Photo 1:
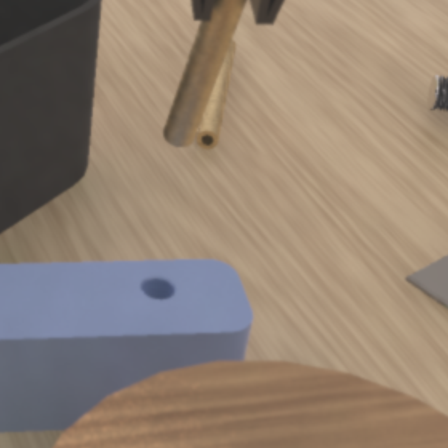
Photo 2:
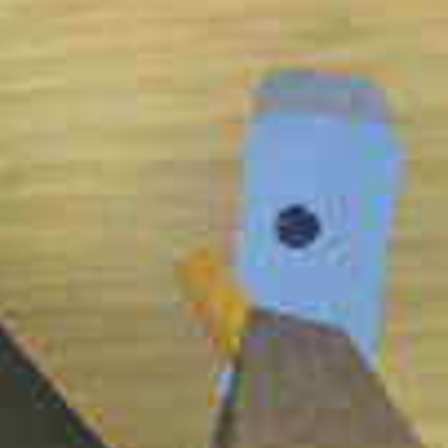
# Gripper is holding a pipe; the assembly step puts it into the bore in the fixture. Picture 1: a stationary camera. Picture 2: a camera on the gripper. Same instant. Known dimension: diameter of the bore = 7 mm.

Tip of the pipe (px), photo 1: (178, 135)
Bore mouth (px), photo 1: (158, 287)
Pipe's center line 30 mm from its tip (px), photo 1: (216, 31)
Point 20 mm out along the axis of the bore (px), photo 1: (168, 213)
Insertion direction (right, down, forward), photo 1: [-0.04, 0.82, 0.56]
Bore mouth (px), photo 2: (296, 228)
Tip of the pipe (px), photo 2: (199, 271)
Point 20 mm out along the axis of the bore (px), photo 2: (295, 277)
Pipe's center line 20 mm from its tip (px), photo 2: (235, 326)
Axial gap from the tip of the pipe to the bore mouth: 30.4 mm
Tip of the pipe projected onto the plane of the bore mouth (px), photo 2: (213, 197)
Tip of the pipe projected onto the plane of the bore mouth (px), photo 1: (162, 248)
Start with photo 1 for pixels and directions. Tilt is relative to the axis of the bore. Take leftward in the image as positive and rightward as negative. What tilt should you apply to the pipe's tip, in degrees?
-8°
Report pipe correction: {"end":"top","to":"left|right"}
{"end":"top","to":"left"}
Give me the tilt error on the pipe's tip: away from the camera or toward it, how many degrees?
Away from the camera, 15°
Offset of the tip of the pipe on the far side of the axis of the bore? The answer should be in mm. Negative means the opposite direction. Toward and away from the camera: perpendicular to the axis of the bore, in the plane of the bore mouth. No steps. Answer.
13.8
